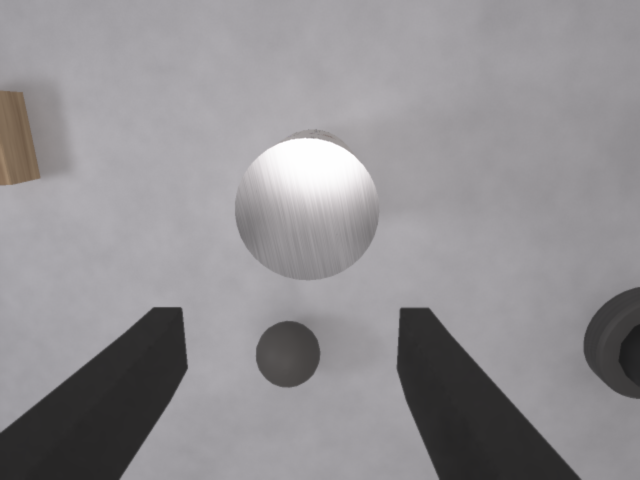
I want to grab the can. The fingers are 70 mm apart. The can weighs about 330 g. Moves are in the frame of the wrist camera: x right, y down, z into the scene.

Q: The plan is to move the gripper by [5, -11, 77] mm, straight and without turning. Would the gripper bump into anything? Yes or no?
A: No

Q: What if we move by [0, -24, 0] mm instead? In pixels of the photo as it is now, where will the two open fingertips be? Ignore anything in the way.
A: [185, 266] and [398, 267]

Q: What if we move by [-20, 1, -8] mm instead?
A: [113, 346] and [337, 347]

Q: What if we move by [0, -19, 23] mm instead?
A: [204, 276] and [387, 276]

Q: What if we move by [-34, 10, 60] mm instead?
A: [152, 332] and [302, 332]

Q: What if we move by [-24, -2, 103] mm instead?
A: [198, 295] and [322, 295]

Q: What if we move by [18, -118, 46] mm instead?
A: [258, 44] and [419, 44]

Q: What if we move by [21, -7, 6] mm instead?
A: [251, 313] and [455, 314]

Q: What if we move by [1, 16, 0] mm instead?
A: [188, 386] and [401, 387]
